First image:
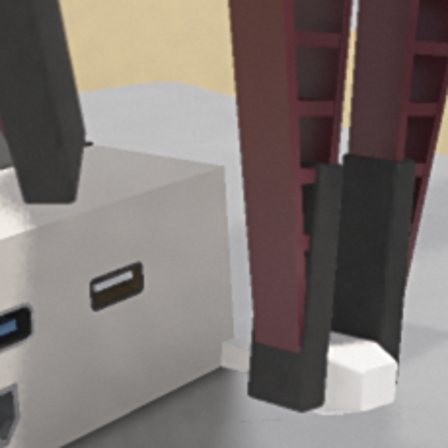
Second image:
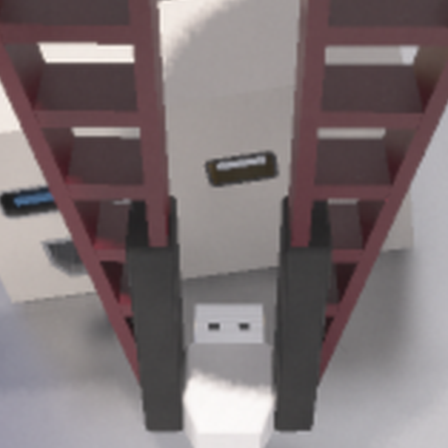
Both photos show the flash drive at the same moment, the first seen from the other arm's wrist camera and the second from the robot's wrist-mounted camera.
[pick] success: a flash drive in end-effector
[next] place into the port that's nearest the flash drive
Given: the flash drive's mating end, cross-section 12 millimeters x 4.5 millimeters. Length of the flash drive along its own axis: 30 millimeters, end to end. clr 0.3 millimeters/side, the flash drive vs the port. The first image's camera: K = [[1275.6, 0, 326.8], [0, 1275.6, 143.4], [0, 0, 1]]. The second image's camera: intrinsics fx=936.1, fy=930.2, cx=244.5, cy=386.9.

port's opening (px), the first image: (117, 286)
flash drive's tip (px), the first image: (243, 348)
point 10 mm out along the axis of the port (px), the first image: (153, 295)
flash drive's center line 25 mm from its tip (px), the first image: (356, 379)
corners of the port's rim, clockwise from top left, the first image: (92, 283), (139, 264), (141, 289), (94, 308)
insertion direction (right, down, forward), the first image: [-0.79, -0.11, 0.60]
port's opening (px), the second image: (241, 169)
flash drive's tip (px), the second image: (229, 312)
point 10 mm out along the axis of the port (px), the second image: (242, 201)
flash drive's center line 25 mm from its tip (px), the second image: (229, 422)
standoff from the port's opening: 35.3 mm
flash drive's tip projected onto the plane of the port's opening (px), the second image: (229, 188)
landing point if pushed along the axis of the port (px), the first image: (106, 311)
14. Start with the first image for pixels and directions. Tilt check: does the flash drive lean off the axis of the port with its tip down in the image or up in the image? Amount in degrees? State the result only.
0°
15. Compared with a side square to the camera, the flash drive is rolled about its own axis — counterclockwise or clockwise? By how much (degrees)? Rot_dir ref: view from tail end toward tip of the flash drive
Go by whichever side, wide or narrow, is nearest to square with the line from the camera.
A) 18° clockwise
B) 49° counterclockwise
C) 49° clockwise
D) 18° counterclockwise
D
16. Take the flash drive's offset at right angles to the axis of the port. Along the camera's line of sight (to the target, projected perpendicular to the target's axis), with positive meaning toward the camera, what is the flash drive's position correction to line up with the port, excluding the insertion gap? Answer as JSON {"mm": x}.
{"mm": -1.0}
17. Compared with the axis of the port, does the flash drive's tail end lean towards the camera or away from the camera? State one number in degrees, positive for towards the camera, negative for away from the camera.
0
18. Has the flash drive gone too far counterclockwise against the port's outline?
No
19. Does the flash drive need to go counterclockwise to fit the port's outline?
Yes
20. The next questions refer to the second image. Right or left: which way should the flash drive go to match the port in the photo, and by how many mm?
Right, 2.6 mm
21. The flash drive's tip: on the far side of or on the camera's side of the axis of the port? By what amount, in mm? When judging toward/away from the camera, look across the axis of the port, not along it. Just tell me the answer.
far side, 4.7 mm
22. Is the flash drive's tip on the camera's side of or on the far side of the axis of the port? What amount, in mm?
far side, 4.7 mm
